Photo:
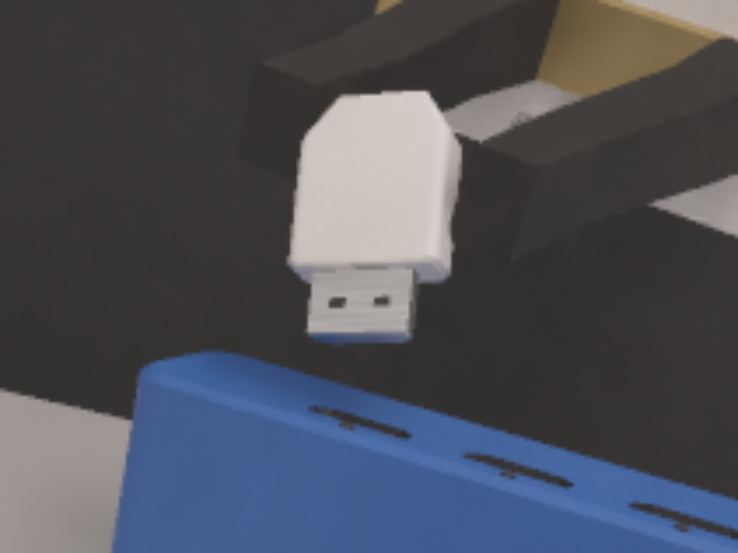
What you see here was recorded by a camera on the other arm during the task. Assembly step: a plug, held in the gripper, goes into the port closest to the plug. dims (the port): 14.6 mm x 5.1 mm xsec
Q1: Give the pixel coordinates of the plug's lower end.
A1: (361, 338)
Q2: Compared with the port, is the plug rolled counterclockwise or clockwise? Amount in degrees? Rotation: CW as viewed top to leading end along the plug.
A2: 0°
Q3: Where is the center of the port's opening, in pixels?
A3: (362, 421)
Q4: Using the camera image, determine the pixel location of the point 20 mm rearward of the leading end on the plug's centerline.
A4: (376, 194)
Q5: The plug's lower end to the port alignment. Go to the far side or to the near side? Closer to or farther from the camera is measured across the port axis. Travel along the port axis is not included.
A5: Near side
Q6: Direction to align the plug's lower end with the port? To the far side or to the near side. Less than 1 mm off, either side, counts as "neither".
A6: Near side
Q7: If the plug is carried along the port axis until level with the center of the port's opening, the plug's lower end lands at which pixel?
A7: (345, 410)
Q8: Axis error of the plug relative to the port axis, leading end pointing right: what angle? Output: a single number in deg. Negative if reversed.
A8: 6
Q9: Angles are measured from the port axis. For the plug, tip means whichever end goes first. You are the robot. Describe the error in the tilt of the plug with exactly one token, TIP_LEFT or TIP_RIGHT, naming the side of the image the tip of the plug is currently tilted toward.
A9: TIP_RIGHT
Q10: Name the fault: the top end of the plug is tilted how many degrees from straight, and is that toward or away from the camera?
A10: 27 degrees away from the camera
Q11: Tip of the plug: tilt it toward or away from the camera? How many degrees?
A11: Away, 27°
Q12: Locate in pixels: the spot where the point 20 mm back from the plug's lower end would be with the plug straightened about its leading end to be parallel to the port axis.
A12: (394, 185)
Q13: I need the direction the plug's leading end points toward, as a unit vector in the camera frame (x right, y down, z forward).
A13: [-0.11, 0.99, -0.09]
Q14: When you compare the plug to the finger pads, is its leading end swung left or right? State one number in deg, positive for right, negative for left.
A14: 21
